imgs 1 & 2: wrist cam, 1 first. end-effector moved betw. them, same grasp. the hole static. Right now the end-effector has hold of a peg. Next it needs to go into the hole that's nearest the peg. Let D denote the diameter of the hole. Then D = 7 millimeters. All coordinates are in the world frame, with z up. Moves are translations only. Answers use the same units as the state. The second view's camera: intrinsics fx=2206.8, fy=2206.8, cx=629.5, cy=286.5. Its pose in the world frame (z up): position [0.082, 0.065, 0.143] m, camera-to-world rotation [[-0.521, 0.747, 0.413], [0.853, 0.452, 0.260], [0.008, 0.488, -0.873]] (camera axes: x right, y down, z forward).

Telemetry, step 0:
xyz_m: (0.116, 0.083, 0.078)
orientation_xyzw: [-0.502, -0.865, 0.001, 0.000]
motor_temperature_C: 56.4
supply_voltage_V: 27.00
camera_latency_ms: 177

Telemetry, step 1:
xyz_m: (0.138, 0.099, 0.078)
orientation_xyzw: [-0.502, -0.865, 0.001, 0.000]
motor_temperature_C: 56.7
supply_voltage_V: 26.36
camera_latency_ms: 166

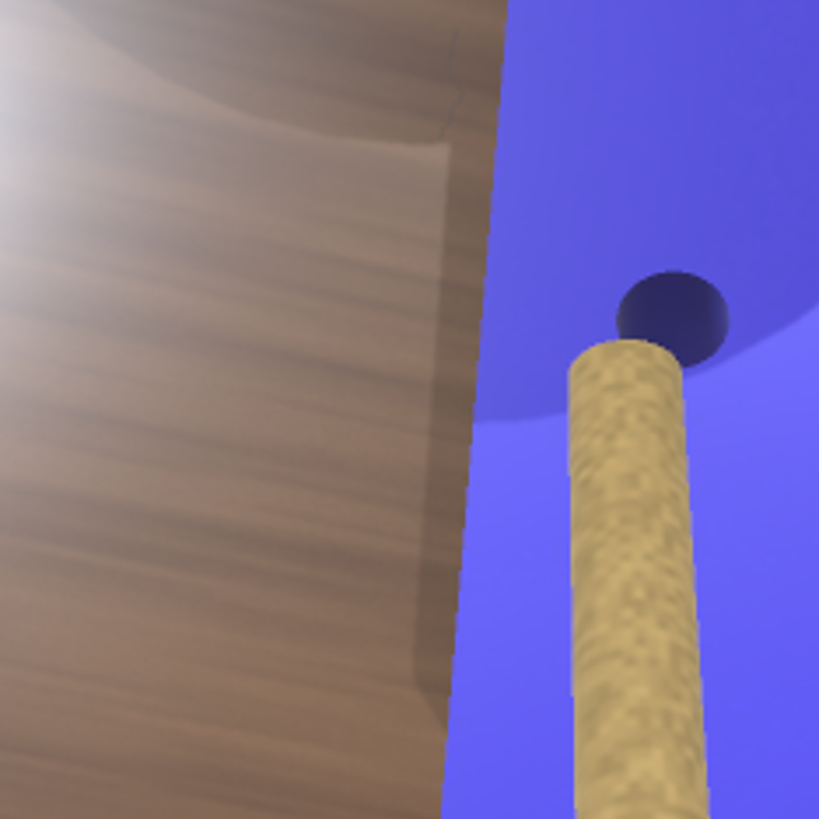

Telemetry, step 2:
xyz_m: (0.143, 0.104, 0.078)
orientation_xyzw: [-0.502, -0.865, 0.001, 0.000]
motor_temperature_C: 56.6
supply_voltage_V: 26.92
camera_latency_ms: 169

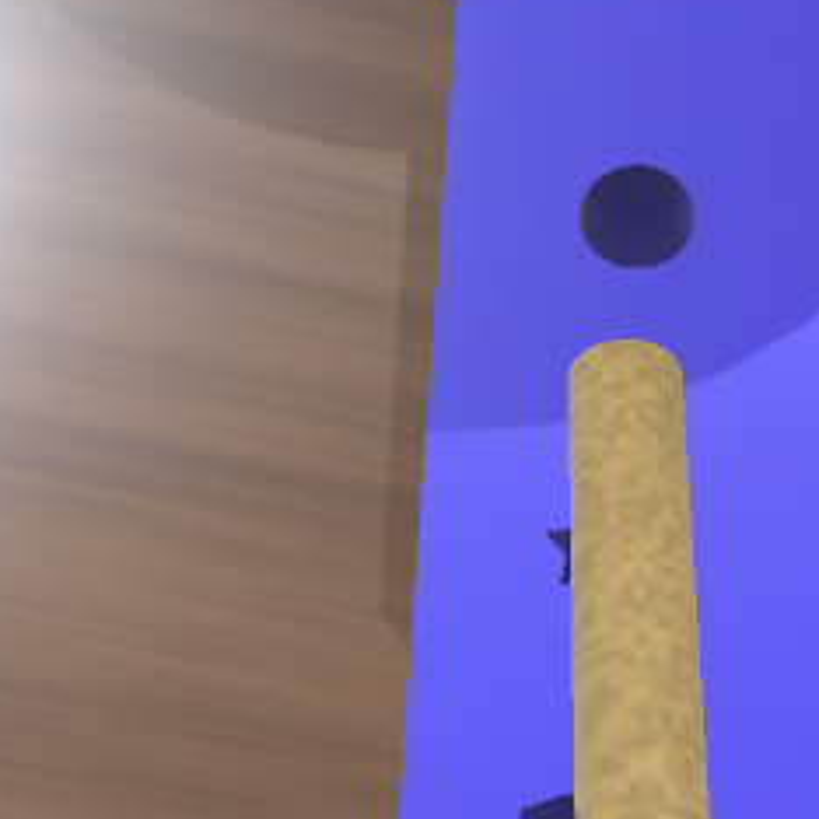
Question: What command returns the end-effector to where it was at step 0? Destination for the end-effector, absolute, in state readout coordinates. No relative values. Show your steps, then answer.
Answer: Now at (0.143, 0.104, 0.078)
Move by (-0.027, -0.021, 0.000)
x: 0.143 - 0.027 = 0.116
y: 0.104 - 0.021 = 0.083
z: 0.078 + 0.000 = 0.078
Final answer: (0.116, 0.083, 0.078)
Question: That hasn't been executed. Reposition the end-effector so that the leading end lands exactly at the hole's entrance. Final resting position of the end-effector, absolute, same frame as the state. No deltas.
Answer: (0.143, 0.105, 0.060)
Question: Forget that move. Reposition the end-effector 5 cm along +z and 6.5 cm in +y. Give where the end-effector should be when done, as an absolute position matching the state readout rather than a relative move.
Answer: (0.143, 0.169, 0.128)
